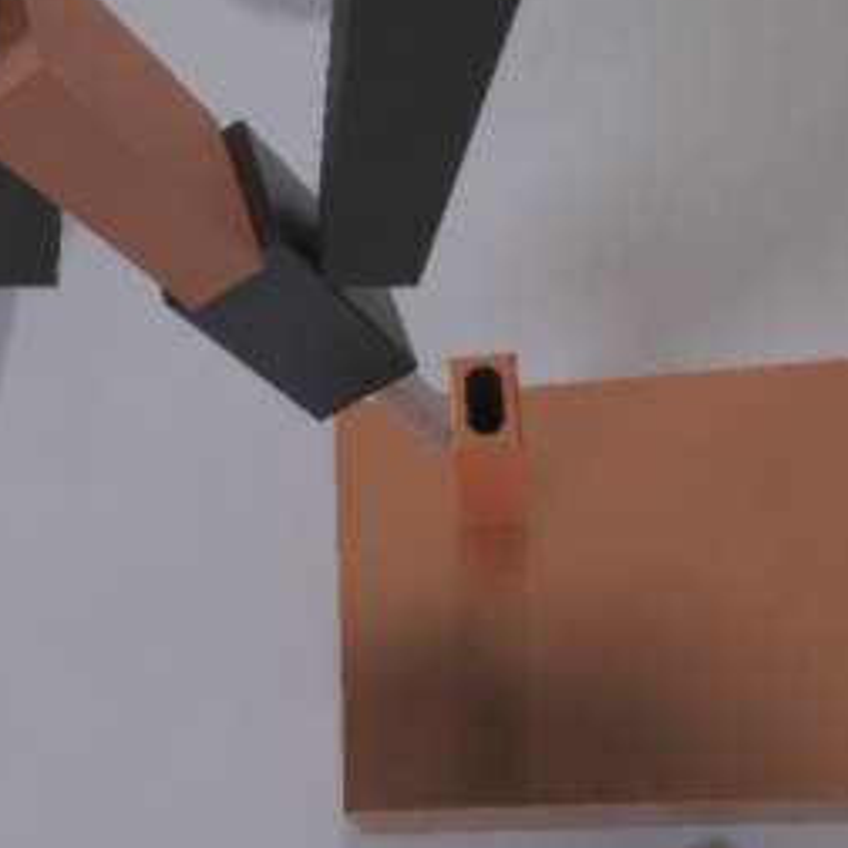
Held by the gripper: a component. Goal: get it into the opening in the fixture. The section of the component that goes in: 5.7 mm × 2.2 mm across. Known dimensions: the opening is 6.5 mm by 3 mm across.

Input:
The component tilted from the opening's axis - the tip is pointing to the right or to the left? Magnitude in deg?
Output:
19 degrees right

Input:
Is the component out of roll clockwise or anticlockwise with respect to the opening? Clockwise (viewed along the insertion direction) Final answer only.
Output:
anticlockwise

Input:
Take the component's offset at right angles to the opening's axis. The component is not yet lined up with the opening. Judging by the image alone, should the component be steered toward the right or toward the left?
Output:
Toward the right

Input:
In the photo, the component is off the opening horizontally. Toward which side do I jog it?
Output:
The right side

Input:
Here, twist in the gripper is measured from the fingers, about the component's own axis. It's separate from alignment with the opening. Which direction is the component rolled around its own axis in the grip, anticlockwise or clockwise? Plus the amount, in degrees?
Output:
16 degrees anticlockwise

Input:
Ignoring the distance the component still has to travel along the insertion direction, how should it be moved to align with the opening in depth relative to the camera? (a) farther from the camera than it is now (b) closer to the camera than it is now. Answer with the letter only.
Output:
a

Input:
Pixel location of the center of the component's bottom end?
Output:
[437, 421]

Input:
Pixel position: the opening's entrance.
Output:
[484, 400]

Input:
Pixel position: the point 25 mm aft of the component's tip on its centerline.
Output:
[290, 289]

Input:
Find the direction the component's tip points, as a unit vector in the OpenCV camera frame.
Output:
[0.51, 0.30, 0.81]

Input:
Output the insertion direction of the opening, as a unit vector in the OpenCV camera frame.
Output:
[0.20, 0.35, 0.91]

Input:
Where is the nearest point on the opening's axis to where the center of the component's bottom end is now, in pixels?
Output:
[480, 354]

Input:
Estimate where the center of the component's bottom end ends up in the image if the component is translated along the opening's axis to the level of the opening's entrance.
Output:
[444, 462]

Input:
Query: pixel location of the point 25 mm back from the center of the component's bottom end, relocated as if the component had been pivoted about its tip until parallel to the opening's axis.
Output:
[410, 262]
